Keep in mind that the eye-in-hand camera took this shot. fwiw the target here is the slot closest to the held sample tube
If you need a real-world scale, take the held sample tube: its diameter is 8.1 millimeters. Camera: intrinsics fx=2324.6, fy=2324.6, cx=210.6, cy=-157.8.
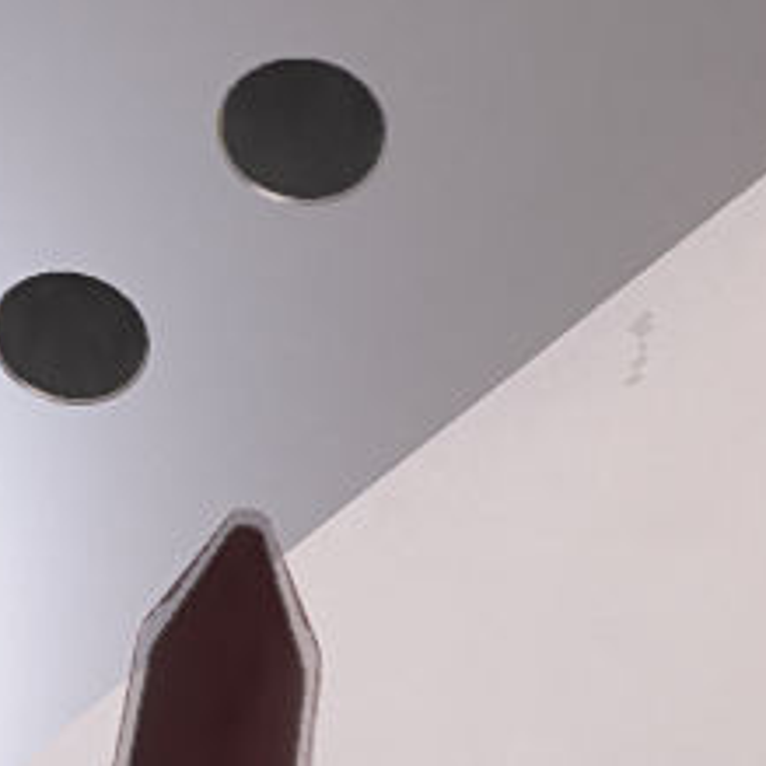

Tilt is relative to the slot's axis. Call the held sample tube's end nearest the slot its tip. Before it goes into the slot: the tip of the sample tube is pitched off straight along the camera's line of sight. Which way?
Toward the lens

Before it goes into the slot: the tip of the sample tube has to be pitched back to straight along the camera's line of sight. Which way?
Away from the lens

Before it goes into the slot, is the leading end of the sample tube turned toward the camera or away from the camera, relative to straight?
toward
